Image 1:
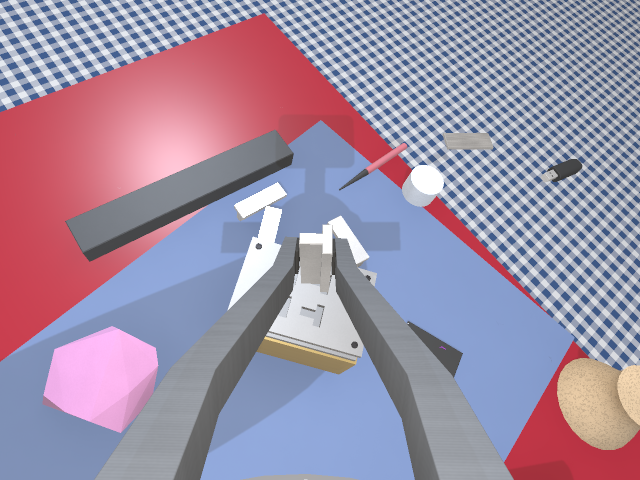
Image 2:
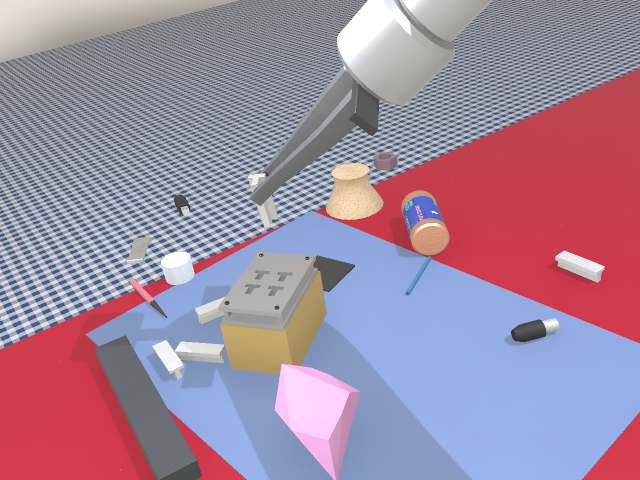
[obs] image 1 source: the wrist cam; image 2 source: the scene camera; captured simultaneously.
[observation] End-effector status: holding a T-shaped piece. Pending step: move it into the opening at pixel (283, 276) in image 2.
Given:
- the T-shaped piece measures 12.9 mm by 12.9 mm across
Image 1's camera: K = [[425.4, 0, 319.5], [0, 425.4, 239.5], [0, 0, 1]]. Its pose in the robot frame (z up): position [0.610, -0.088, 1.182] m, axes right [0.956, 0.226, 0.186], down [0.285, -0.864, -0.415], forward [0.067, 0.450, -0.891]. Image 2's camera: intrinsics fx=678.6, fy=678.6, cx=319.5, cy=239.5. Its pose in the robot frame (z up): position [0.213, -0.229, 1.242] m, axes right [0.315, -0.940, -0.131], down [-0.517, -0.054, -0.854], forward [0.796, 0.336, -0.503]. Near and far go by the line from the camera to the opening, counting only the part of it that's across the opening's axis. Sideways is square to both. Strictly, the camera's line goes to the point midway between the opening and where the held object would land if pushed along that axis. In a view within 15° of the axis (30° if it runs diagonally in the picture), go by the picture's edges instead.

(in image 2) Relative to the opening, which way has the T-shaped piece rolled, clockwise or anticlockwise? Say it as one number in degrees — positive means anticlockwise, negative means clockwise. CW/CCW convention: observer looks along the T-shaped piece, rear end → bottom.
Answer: 12
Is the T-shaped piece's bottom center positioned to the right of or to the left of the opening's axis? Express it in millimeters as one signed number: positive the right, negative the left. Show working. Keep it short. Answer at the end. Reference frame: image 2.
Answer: Bottom at [268, 222], opening at [283, 276]
Gap along the axis ≈ 56.4 mm
Pushed straight in, it lands at [280, 282]
Its miss has a component of 3.6 px to the left
Scale that way ≈ 1.22 px/mm
Offset = 3.6 / 1.22 = 3.0 mm
Answer: -3.0
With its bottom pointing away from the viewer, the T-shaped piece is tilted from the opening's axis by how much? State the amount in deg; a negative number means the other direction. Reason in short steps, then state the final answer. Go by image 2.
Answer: If it were straight, the T-shaped piece would be seen about 62° from end-on
It's seen about 53° from end-on
Its rear end leans 62 - 53 = 9° toward the viewer, so its bottom points away from the viewer
Answer: 9
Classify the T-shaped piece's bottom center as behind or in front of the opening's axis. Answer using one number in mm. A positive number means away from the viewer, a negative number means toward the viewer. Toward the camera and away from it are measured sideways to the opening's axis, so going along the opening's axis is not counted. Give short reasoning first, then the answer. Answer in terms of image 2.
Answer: Image 2: bottom at [268, 222], opening at [283, 276]
Image 1: bottom at [315, 279], opening at [311, 313]
Let g be the gap along the axis, d the offset away from image 2's camera, and s the offset to the right in image 2
s ≈ -3.0 mm
In image 2 it looks 43.4 mm out along the axis: 0.84 g + 0.54 d = 43.4
In image 1 it looks -7.3 mm across the axis (right is positive): 0.7 d + 0.71 s = -7.3
Solving: g = 56.4 mm, d = -7.4 mm
Answer: -7.4
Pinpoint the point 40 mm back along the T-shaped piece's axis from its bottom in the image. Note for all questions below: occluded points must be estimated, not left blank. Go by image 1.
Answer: [315, 240]
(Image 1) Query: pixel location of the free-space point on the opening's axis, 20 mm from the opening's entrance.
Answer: [317, 304]
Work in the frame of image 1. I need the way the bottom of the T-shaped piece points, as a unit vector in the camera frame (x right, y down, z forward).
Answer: [-0.02, 0.46, 0.89]
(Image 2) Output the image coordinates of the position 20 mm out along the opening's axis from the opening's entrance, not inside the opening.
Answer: [279, 256]
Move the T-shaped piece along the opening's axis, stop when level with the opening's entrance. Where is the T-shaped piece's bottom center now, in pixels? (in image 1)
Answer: [298, 311]
